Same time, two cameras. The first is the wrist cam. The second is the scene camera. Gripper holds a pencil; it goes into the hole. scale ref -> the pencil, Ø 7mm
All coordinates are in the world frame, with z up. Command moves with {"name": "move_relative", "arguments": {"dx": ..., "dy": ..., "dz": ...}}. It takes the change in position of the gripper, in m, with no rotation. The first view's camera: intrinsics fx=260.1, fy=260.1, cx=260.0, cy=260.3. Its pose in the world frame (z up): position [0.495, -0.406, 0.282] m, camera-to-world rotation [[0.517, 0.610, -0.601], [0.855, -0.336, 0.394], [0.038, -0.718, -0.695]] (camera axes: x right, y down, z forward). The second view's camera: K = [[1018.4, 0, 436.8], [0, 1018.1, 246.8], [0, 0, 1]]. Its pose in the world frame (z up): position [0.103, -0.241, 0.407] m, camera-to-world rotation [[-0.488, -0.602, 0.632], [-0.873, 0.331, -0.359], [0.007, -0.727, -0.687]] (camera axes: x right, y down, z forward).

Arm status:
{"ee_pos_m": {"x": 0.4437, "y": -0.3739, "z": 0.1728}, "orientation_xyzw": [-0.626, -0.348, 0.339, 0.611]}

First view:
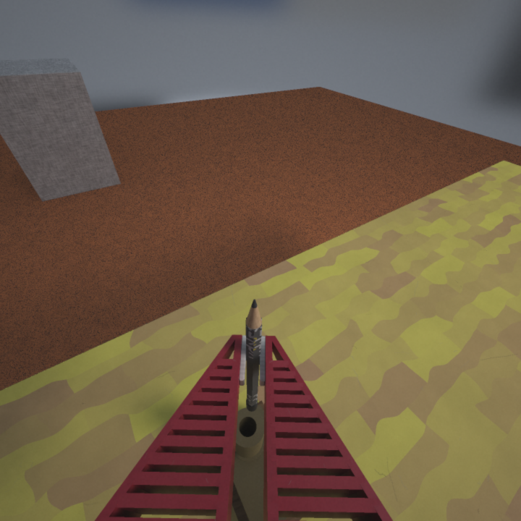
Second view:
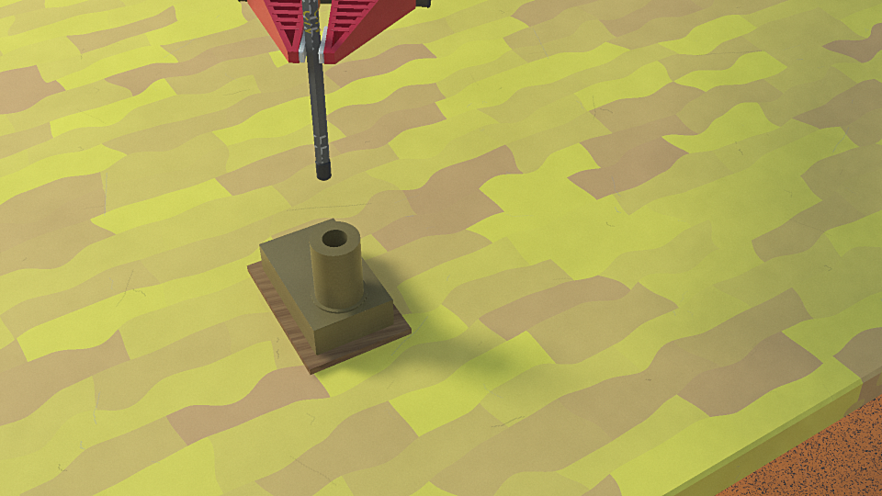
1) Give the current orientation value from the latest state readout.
[-0.626, -0.348, 0.339, 0.611]
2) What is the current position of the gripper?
{"x": 0.4437, "y": -0.3739, "z": 0.1728}
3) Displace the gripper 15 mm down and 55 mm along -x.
{"name": "move_relative", "arguments": {"dx": -0.0550, "dy": 0.0000, "dz": -0.0150}}
